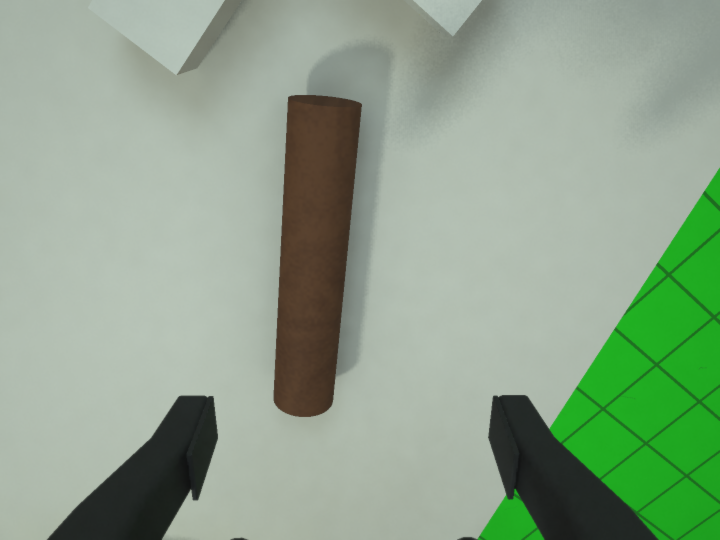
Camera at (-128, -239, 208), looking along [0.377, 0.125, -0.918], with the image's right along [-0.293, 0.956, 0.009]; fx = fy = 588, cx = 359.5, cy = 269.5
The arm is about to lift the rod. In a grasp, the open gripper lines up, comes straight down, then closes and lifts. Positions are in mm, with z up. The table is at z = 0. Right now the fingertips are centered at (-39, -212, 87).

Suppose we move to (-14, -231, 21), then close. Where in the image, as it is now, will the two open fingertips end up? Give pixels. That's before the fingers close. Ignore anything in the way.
(190, 345) and (377, 345)

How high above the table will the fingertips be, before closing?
21 mm

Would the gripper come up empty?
Yes.
